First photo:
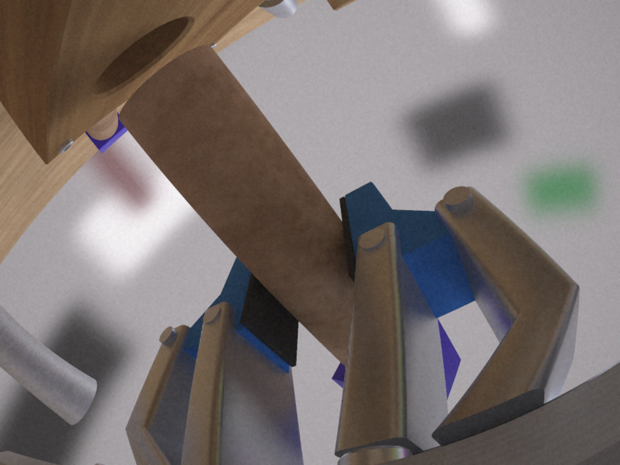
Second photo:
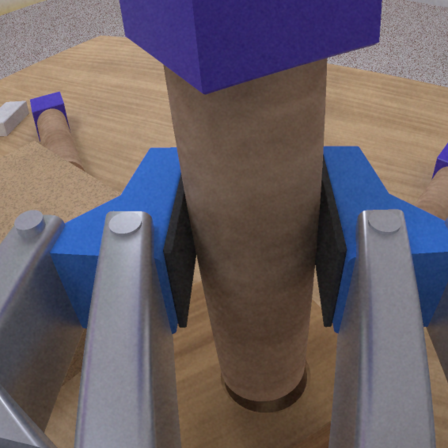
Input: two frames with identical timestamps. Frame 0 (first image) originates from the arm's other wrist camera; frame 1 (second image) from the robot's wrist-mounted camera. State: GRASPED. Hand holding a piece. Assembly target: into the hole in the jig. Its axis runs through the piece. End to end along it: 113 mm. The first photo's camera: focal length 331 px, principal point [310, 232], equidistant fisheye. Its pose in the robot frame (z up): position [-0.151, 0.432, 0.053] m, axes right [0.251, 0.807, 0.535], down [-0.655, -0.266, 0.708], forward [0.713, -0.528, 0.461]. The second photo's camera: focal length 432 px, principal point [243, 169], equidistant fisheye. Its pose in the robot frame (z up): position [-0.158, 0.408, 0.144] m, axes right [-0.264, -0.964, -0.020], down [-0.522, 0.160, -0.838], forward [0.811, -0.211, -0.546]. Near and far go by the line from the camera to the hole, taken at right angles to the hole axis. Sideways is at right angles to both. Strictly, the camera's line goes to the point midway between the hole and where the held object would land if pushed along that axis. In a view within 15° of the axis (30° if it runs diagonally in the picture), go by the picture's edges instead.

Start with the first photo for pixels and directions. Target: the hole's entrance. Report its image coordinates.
[142, 58]
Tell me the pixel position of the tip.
[164, 82]
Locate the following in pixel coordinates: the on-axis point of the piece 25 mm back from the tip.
[242, 180]
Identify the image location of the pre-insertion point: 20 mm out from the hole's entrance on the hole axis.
[201, 135]
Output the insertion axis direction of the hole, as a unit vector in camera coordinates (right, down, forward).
[-0.54, -0.71, -0.46]
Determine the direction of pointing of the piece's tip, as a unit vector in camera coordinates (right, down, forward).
[-0.56, -0.72, -0.41]
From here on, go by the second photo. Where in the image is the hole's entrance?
[265, 374]
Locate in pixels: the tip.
[262, 363]
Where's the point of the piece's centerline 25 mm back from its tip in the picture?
[259, 310]
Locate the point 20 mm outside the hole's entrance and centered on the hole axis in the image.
[267, 334]
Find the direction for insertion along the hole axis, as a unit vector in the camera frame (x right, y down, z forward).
[0.02, 0.84, 0.55]
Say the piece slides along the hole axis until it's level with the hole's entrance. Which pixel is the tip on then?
[262, 376]
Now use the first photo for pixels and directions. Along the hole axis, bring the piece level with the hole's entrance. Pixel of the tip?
[144, 55]
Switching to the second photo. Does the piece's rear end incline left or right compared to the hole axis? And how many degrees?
2.0 degrees left
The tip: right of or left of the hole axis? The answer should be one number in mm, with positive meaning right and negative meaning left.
-0.9
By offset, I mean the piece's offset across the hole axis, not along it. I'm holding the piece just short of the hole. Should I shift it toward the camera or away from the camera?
I should shift it away from the camera.
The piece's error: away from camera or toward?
Toward the camera.
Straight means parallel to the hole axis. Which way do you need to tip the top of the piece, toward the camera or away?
away
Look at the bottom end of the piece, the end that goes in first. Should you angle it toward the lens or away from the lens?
toward
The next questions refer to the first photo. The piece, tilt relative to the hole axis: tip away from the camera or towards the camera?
Away
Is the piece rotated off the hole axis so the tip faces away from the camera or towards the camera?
Away
